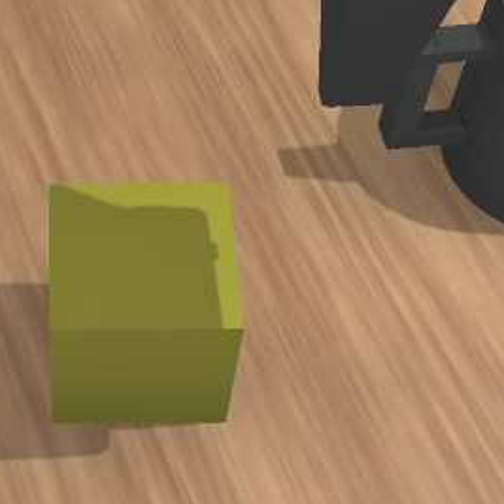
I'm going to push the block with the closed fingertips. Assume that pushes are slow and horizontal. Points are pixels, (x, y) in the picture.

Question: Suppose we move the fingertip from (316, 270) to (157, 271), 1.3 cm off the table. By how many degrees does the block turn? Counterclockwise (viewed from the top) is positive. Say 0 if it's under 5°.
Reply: 27
